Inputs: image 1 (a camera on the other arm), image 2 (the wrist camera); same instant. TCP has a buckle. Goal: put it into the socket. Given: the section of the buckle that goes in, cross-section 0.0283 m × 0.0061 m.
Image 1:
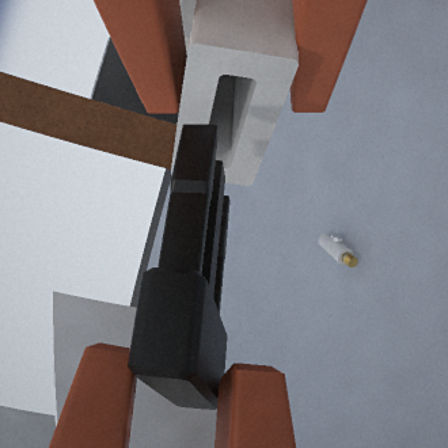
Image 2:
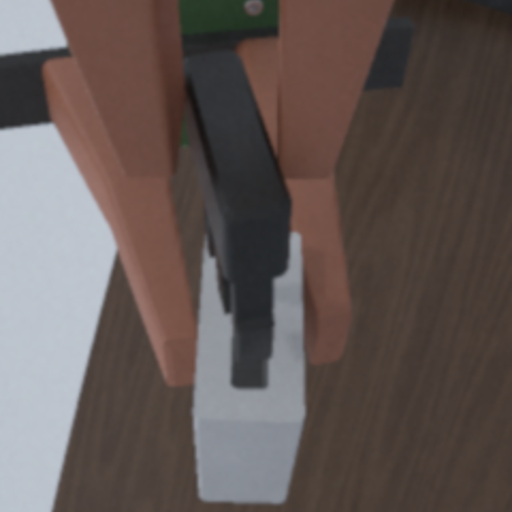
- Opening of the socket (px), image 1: [225, 126]
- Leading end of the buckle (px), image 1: [208, 167]
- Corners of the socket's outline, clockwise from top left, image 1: [219, 73], [257, 79], [230, 168], [199, 164]
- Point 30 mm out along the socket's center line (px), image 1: [217, 268]
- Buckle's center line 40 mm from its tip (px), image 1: [183, 380]
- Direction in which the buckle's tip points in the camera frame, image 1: [0.04, -0.75, 0.66]
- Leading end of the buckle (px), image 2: [238, 299]
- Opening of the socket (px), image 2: [251, 318]
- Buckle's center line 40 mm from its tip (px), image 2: [231, 135]
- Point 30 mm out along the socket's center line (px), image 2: [258, 217]
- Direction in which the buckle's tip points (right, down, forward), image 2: [-0.01, 0.67, 0.74]
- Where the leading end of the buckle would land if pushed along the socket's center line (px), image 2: [237, 326]
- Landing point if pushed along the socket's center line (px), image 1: [211, 130]

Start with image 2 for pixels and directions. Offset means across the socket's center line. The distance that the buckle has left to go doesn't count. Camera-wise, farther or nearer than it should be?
Nearer

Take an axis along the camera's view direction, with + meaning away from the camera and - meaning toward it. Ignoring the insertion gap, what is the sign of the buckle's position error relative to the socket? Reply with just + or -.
-

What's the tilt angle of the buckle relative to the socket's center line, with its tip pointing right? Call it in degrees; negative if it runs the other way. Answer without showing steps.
3

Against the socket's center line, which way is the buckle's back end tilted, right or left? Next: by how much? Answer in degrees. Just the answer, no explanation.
Left, 3 deg

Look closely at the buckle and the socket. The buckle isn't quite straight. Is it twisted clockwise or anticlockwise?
anticlockwise

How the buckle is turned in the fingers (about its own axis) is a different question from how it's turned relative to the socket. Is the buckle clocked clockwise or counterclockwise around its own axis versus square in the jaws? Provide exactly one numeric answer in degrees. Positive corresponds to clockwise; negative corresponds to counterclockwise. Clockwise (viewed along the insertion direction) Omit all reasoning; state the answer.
-15
